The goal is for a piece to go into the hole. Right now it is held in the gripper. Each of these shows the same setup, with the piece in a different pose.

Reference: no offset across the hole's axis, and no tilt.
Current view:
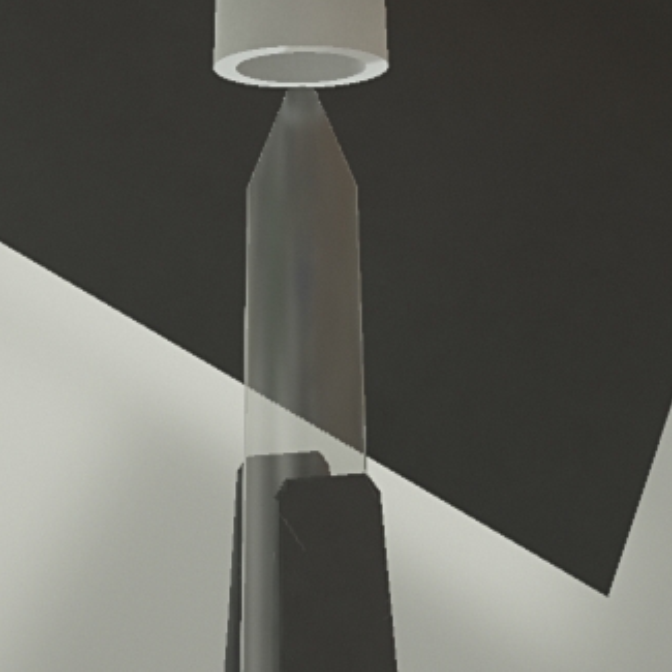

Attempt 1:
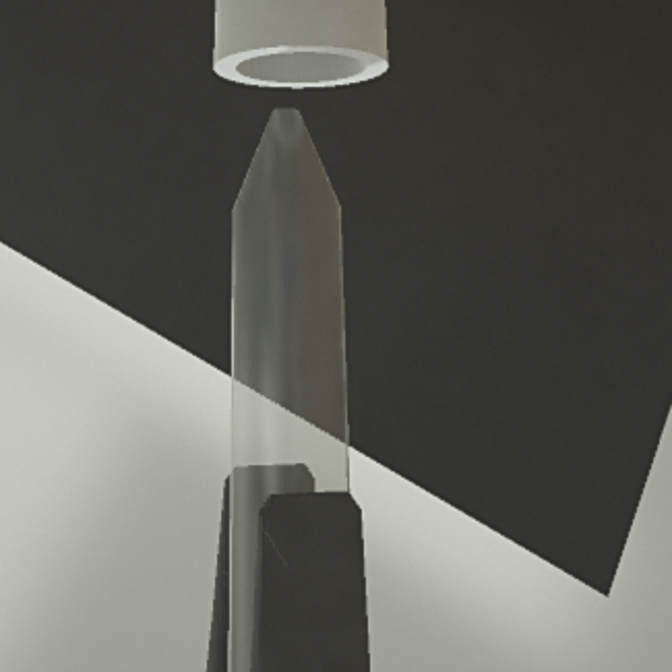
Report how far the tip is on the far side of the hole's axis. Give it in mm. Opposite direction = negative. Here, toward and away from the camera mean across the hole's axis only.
4

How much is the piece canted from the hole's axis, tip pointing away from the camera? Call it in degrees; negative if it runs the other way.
-2

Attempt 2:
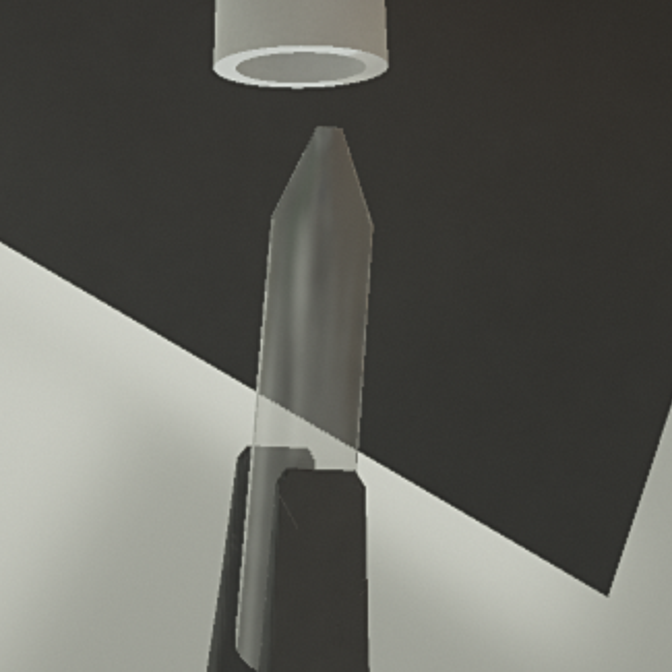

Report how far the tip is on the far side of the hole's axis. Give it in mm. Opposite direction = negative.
10

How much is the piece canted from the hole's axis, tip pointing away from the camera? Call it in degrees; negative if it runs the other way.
-13
